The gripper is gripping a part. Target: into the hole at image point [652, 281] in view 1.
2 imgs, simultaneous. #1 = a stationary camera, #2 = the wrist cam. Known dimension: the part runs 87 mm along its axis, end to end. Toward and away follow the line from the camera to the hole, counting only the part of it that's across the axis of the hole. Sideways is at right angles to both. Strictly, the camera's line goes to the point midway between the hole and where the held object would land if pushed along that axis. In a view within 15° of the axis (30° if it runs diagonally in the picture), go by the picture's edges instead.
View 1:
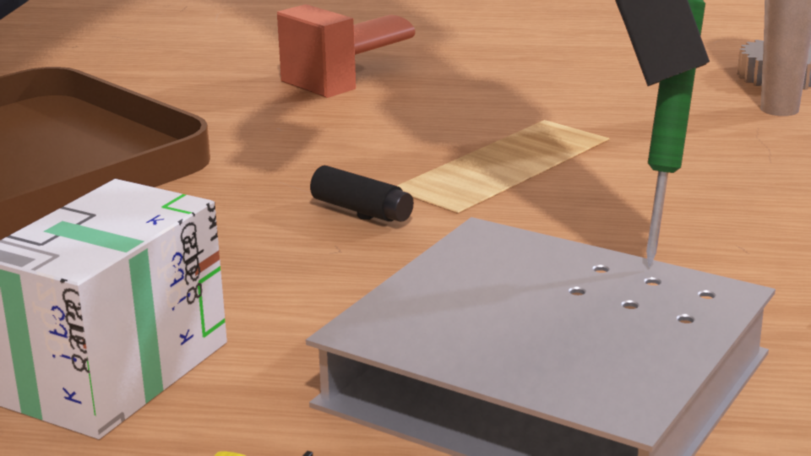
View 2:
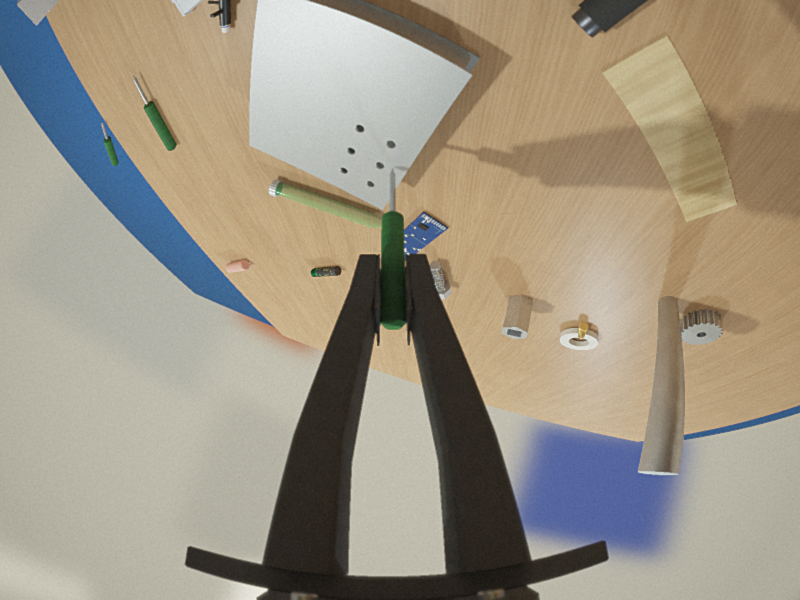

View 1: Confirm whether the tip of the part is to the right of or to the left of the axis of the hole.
Left

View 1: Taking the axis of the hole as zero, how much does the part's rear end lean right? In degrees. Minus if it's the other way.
4

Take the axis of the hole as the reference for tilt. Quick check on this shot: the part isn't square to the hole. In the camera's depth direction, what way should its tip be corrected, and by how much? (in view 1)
Away from the camera, 20°

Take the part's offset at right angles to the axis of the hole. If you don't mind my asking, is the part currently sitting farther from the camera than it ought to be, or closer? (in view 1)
farther

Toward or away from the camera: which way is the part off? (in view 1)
Away from the camera
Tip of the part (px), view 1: [649, 267]
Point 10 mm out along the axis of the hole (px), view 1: [654, 253]
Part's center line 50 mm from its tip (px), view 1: [672, 111]
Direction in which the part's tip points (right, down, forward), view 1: [-0.13, 0.99, 0.11]
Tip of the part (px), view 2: [392, 168]
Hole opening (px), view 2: [379, 165]
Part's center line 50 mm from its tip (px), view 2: [392, 249]
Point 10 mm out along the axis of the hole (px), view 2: [372, 177]
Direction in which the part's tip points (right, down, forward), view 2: [-0.01, -0.94, 0.34]
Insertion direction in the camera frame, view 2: [0.33, -0.85, 0.40]
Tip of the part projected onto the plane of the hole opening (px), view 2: [393, 167]
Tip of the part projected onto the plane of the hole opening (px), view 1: [649, 270]

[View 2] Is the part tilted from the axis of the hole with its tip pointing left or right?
Left

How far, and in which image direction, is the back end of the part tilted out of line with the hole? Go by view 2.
20° to the right
